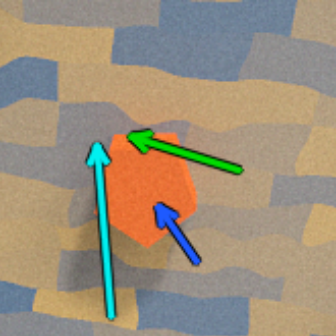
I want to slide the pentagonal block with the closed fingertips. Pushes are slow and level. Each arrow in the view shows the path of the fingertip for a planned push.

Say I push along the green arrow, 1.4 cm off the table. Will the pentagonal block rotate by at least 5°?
Yes.
